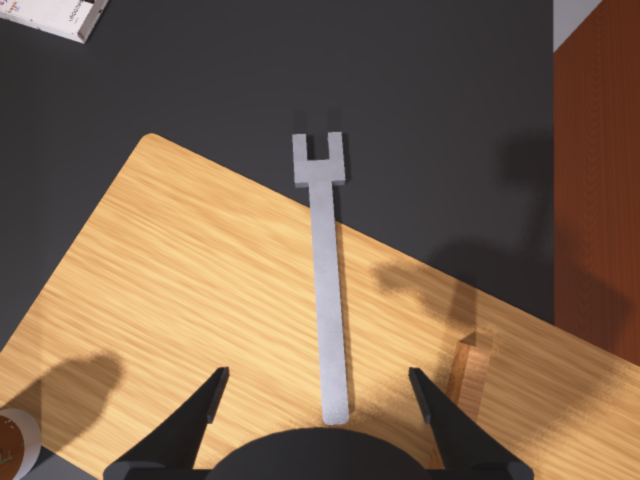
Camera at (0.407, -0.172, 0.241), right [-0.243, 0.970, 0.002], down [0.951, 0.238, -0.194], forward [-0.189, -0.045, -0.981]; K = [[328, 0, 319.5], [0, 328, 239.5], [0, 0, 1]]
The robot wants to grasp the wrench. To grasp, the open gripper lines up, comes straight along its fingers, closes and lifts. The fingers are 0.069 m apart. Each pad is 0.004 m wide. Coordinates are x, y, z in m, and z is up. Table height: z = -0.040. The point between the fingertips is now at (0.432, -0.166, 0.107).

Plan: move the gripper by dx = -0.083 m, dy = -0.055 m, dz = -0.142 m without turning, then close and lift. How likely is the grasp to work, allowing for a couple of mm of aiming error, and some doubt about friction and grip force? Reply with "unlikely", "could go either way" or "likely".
unlikely

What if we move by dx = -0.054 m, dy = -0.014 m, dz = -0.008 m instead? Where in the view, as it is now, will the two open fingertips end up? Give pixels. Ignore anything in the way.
(240, 234) and (396, 235)

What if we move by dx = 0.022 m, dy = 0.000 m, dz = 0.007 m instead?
(206, 438) and (401, 438)

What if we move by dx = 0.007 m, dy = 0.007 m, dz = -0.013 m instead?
(249, 386) and (413, 386)
